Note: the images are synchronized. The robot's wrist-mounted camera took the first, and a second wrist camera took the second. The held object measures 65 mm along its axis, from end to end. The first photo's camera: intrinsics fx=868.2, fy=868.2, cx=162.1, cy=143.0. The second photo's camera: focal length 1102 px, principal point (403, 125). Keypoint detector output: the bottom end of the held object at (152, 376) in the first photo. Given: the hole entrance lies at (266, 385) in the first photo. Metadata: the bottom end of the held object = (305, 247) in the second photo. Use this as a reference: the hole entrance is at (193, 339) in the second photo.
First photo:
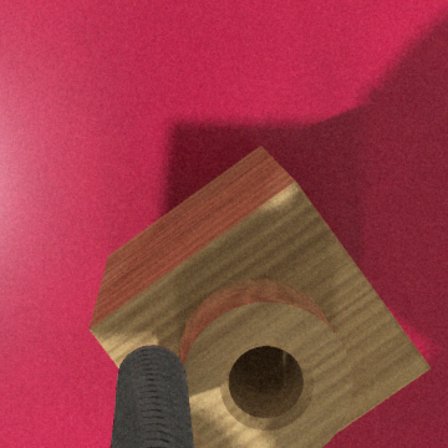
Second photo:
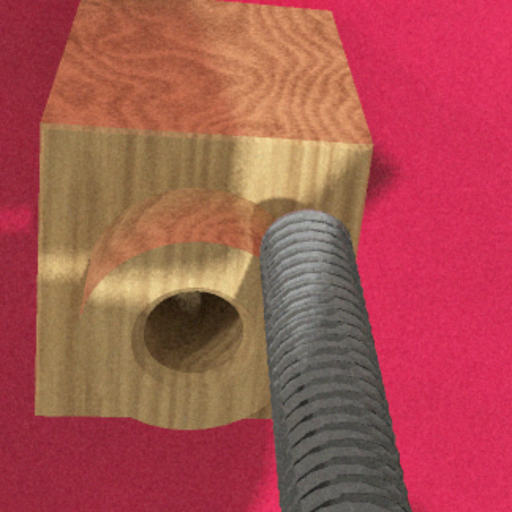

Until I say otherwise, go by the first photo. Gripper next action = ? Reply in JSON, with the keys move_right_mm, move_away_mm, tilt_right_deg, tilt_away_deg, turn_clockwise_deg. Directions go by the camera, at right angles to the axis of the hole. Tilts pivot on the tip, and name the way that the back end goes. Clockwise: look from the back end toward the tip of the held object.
{"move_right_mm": 16.0, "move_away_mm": 3.6, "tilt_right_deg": -1, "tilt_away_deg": 1, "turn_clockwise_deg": 0}
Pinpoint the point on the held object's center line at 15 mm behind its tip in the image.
(152, 420)
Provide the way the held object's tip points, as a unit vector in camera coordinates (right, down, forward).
[-0.01, -0.10, 1.00]
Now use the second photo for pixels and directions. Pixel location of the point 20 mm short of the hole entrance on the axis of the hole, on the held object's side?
(191, 466)
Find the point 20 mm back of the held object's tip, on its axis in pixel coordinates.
(323, 364)
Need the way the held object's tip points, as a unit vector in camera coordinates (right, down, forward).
[-0.16, -0.43, 0.89]
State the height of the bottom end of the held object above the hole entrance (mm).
0.2
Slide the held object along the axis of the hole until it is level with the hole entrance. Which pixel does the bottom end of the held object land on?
(305, 245)
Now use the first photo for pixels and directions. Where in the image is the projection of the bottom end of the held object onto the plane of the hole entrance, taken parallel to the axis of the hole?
(152, 376)
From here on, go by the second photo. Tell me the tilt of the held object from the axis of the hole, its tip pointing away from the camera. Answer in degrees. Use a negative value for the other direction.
-1
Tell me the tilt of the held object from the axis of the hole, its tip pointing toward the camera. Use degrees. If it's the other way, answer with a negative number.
1
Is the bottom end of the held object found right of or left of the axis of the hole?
right
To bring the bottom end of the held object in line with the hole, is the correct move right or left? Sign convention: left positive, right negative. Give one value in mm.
12.4
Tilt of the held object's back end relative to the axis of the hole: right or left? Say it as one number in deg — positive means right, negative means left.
0
